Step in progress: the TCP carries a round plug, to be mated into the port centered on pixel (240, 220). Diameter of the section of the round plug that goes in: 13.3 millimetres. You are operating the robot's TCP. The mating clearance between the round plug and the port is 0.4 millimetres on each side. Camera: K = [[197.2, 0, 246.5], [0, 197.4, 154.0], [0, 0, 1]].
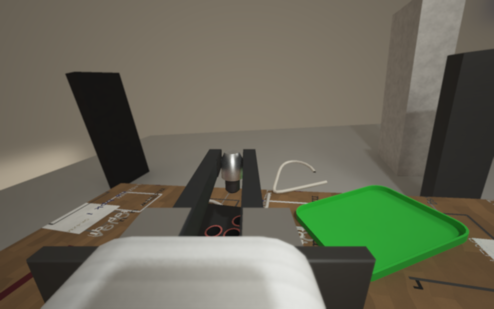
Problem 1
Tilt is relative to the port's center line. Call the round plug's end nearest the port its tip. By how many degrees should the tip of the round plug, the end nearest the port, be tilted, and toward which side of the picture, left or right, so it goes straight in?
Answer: 7° to the right
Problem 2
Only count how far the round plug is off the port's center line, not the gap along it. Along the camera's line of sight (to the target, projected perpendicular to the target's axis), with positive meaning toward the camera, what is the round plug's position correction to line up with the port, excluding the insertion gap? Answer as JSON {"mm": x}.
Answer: {"mm": -11}
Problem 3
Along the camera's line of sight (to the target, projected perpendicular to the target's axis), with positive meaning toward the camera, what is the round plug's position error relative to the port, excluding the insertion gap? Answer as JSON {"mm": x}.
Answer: {"mm": 11}
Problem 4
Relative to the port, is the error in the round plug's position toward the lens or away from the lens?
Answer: Toward the lens
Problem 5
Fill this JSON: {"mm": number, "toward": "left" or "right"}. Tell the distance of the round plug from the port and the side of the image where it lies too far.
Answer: {"mm": 3, "toward": "left"}
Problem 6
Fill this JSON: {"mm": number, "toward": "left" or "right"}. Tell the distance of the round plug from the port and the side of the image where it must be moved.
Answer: {"mm": 3, "toward": "right"}
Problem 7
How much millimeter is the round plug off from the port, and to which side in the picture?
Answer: 3 mm to the left
